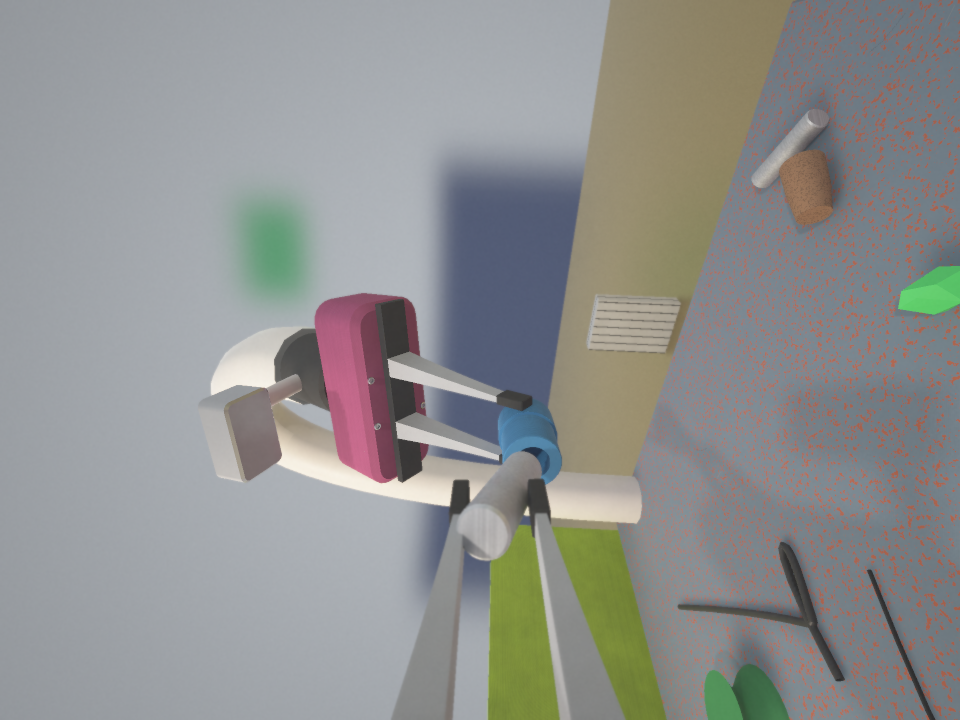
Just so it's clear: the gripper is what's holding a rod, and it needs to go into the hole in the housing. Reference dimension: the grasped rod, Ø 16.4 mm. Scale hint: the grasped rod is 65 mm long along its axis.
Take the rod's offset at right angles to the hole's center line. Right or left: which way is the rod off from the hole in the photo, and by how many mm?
Left, 4.8 mm
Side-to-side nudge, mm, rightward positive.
4.8 mm
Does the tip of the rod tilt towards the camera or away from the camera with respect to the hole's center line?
Away
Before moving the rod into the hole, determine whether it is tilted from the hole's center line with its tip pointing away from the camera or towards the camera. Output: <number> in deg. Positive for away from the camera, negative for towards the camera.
18
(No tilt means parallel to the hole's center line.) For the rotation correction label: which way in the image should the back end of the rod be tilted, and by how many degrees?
Right, 12°
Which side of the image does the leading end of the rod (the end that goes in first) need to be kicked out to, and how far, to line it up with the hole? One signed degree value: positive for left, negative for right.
12°
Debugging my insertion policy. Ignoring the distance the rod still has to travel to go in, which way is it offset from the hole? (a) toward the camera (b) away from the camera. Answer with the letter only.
a
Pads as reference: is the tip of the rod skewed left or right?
Right
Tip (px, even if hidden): (523, 469)
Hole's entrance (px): (532, 462)
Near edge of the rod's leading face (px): (521, 453)
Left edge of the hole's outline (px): (514, 465)
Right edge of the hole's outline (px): (550, 460)
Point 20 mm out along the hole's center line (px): (536, 486)
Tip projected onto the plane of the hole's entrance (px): (519, 443)
